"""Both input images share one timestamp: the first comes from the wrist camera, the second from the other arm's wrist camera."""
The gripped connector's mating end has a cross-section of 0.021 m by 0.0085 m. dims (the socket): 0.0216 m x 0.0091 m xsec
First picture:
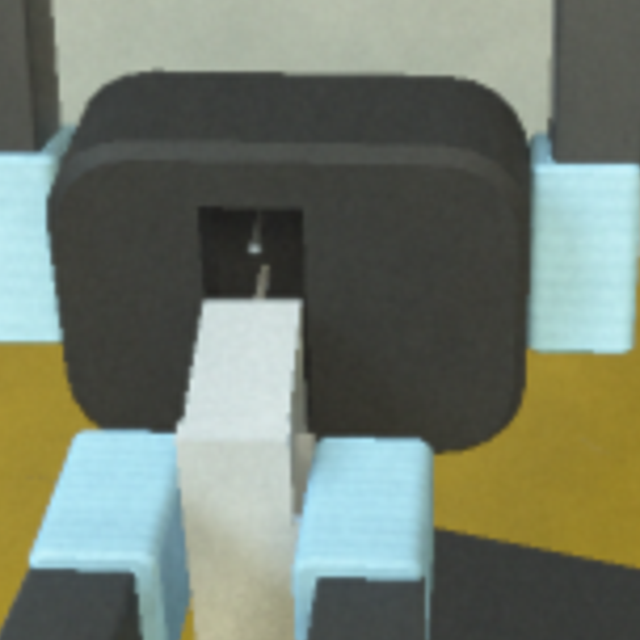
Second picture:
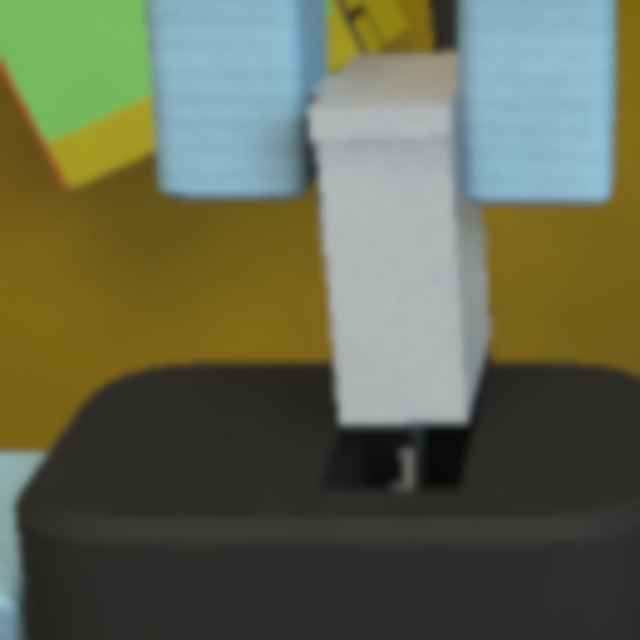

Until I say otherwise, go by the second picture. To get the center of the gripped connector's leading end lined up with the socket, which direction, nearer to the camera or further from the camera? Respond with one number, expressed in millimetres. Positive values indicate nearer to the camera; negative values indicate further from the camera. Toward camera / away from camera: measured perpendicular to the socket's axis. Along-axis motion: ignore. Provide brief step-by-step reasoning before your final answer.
The second picture: leading end at (420, 381), socket at (406, 430)
The first picture: leading end at (258, 396), socket at (256, 316)
Let g be the gap along the axis, d the offset away from the second picture's camera, and s the offset to the right in the second picture
s ≈ 1.1 mm
In the second picture it looks 3.5 mm out along the axis: 0.94 g + 0.35 d = 3.5
In the first picture it looks 7.1 mm out along the axis: 0.52 g + 0.81 d + 0.29 s = 7.1
Solving: g = 0.8 mm, d = 7.9 mm
So: 7.9

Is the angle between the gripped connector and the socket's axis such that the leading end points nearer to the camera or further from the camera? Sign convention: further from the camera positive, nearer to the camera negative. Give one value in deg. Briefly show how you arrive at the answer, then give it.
Leading end at (420, 381)
20 mm back along its center line: (400, 101)
If it were straight, that would be at (407, 104)
The difference has a component of 2.9 px further from the camera
At about 3.11 px/mm, that's 2.9 / 3.11 = 0.9 mm
Its rear end leans asin(0.9 / 20) = 3° that way, so its leading end points nearer to the camera
So: -3

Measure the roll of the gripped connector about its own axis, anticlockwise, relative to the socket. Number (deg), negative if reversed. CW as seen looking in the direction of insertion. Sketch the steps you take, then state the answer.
Across its leading end, its midline runs from (360, 382) to (479, 379)
Matched to the socket, that would run from (360, 382) to (479, 379)
So it's rolled about 0°
So: 0

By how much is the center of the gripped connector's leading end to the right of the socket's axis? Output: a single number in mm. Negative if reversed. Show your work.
Leading end at (420, 381), socket at (406, 430)
Gap along the axis ≈ 0.7 mm
Pushed straight in, it lands at (420, 390)
Its miss has a component of 15.3 px to the right
Scale that way ≈ 14.35 px/mm
Offset = 15.3 / 14.35 = 1.1 mm
So: 1.1
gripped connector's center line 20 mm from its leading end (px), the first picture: (242, 535)
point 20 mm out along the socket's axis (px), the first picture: (230, 442)
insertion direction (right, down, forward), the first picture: [0.01, -0.58, 0.81]
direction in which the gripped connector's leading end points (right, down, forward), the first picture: [-0.02, -0.62, 0.78]
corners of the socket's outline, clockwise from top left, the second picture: (360, 377), (485, 377), (460, 490), (317, 490)
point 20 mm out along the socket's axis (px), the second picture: (393, 141)
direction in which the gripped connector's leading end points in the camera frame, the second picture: [0.03, 0.94, 0.34]
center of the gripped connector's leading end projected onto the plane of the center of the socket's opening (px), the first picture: (259, 392)
